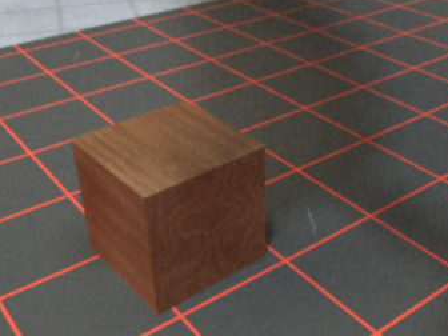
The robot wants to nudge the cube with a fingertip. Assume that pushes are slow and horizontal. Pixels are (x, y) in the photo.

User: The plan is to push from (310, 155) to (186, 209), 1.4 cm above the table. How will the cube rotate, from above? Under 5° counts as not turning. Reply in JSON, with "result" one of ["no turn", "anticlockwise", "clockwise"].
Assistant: {"result": "no turn"}
